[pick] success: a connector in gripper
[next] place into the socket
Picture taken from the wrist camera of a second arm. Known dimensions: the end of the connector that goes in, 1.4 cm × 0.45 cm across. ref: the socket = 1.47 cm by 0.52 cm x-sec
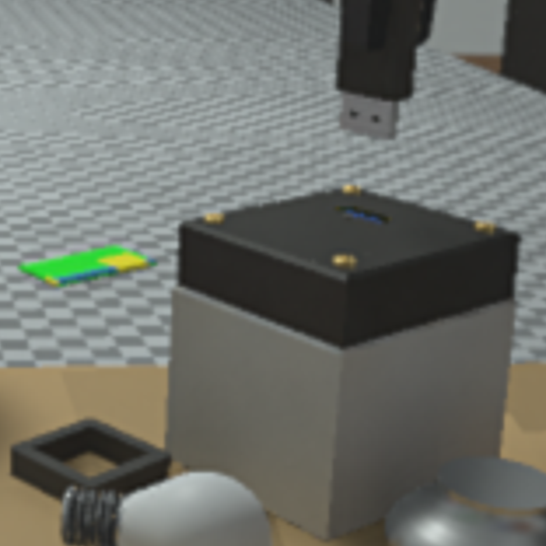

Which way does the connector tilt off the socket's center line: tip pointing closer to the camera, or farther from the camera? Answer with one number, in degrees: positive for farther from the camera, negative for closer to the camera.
0
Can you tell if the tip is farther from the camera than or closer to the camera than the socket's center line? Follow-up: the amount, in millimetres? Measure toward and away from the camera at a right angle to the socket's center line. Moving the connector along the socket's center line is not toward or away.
Unclear from this view: somewhere between 6.0 mm closer and 7.0 mm farther. A closer look or another angle would help.
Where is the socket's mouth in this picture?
[363, 213]
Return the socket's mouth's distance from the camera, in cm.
34.2 cm
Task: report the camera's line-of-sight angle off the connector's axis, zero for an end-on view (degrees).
78°
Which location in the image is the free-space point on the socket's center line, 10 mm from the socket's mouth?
[367, 170]
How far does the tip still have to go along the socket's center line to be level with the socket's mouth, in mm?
18.4 mm
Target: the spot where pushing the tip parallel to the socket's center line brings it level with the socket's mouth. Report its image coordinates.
[363, 213]
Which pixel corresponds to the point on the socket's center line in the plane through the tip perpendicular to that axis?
[370, 134]
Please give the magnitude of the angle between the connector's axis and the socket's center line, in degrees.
0°
